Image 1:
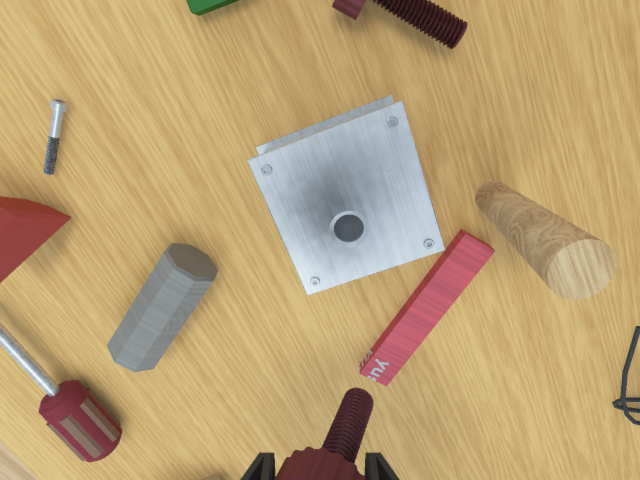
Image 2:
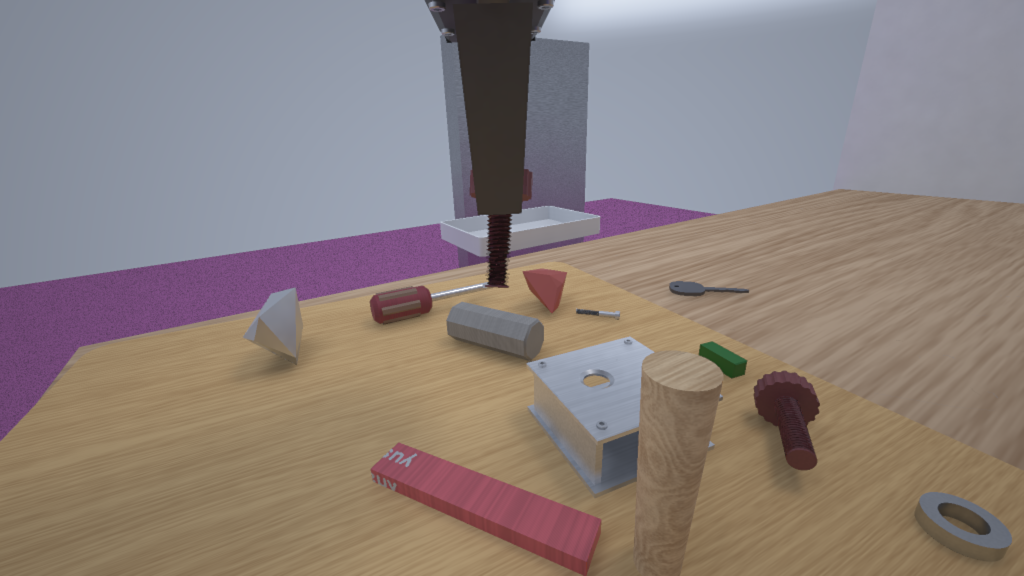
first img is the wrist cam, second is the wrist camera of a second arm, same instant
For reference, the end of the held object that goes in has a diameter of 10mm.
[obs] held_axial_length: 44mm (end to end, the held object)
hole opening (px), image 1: (349, 229)
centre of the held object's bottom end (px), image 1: (359, 400)
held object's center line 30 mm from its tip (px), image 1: (331, 472)
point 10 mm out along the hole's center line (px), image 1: (350, 240)
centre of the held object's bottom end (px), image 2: (496, 287)
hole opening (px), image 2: (596, 378)
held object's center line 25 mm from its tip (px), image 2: (499, 222)
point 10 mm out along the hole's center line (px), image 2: (597, 358)
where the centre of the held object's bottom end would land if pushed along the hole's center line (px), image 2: (501, 385)
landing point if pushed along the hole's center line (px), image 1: (350, 321)
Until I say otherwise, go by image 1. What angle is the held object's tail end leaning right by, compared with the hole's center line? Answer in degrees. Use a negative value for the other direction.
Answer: -18
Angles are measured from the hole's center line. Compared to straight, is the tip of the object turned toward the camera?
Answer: No
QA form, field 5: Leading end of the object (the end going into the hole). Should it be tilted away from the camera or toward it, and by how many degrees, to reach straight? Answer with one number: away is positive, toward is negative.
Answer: -8°
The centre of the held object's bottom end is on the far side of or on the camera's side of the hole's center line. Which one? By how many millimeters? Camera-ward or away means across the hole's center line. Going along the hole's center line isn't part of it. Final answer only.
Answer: far side, 41.0 mm
